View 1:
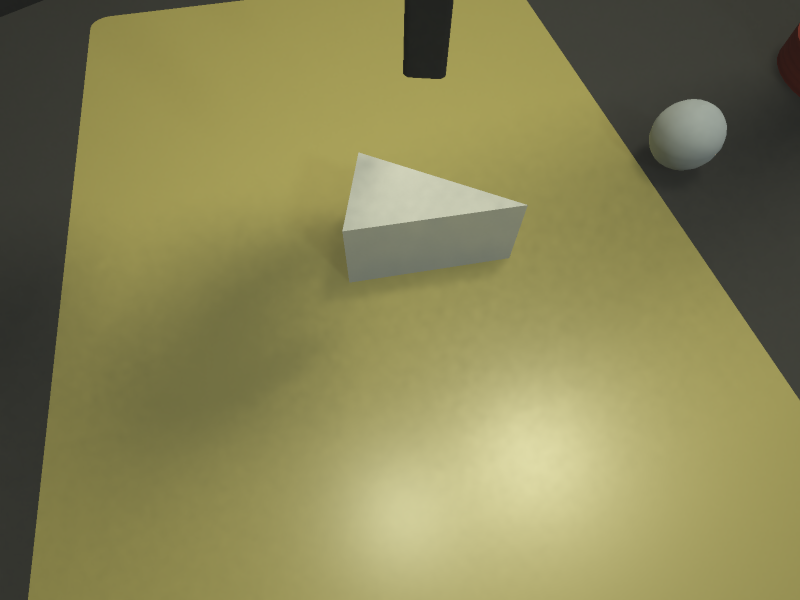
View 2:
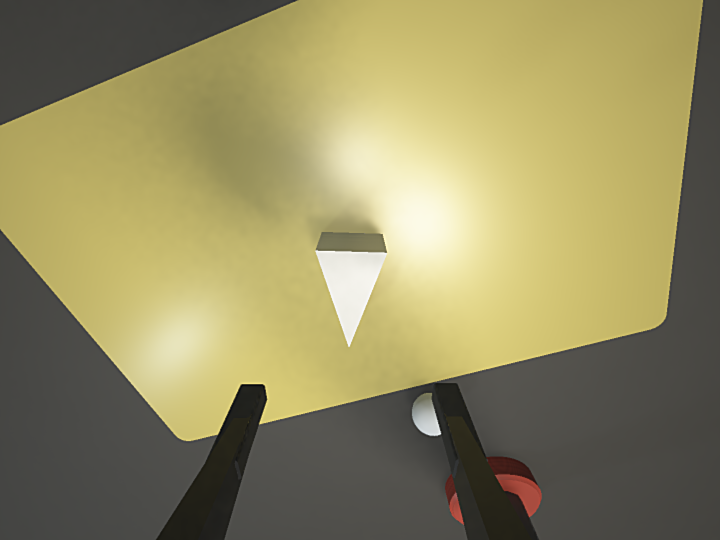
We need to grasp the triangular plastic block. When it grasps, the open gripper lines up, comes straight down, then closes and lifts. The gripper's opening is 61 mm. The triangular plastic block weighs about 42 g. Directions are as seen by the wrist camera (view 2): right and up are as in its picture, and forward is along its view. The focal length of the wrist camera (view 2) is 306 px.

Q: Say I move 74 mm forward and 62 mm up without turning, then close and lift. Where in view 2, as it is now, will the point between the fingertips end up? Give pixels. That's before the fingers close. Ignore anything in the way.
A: (354, 242)

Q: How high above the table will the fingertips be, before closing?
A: 18 mm

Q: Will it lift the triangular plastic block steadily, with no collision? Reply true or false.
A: true

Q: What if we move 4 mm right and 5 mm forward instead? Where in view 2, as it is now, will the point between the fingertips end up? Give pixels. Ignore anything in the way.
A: (359, 386)

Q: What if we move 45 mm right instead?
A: (470, 391)

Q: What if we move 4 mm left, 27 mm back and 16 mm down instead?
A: (332, 487)

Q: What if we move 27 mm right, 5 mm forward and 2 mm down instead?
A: (420, 392)

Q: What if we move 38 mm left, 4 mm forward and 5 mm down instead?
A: (250, 401)

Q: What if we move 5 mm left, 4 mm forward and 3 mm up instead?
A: (336, 379)

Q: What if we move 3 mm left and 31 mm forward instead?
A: (345, 365)

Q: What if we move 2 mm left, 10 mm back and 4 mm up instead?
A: (341, 391)
